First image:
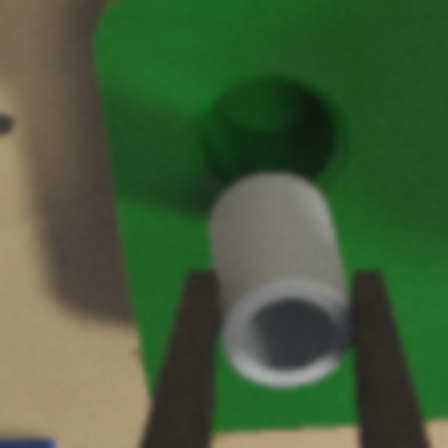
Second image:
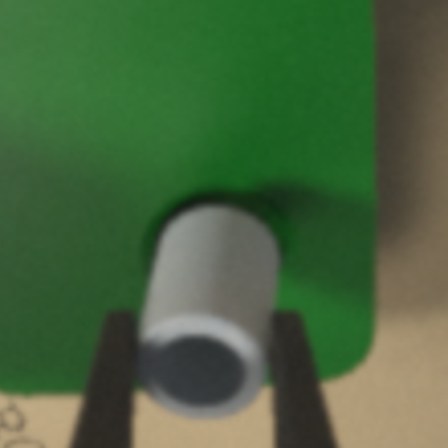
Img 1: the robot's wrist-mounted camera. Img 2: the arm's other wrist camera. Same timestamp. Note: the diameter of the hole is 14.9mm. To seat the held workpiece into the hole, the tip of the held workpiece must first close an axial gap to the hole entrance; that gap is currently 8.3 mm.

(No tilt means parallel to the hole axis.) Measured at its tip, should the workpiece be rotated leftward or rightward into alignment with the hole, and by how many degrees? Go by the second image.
Leftward, 6°
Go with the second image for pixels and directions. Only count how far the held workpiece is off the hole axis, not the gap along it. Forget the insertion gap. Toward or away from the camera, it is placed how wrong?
Too much toward the camera
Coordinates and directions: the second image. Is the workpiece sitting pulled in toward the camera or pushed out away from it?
Pulled in toward the camera, 4.8 mm.
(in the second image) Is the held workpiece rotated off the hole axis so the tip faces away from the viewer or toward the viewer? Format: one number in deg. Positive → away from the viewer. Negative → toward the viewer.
0
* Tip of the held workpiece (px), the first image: (269, 225)
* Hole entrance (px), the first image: (267, 145)
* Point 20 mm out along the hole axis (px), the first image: (265, 250)
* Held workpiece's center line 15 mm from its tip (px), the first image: (284, 309)
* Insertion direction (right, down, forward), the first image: [0.00, -0.43, 0.90]
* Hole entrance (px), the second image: (220, 254)
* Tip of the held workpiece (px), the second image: (219, 258)
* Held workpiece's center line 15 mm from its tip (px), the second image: (204, 344)
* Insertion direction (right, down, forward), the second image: [0.00, -0.43, 0.90]
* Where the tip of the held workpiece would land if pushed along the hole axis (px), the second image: (218, 217)
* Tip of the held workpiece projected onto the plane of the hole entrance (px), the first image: (270, 184)
